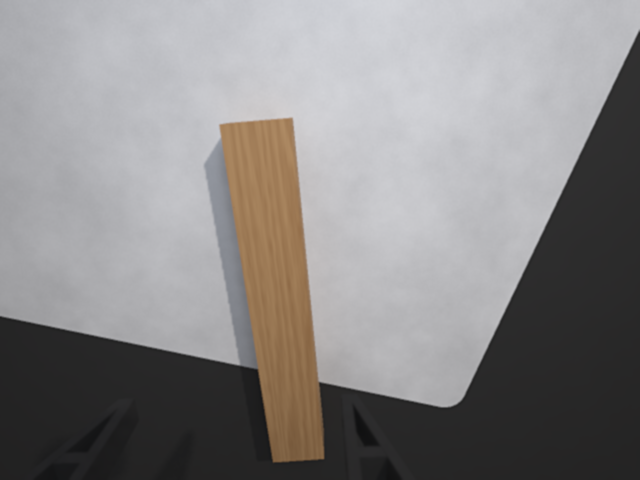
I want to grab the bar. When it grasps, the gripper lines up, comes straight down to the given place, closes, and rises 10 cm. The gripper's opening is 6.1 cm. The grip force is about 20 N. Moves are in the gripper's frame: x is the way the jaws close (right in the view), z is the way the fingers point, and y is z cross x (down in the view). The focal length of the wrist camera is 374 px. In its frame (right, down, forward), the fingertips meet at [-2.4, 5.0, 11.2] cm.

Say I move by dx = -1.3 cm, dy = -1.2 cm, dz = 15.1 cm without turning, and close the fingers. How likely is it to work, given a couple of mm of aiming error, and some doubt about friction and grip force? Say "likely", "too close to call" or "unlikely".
too close to call

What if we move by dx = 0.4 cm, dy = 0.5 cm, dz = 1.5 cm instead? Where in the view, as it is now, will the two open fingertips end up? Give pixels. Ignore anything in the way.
[170, 386] and [349, 382]

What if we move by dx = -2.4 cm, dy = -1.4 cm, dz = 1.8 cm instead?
[80, 334] and [264, 331]
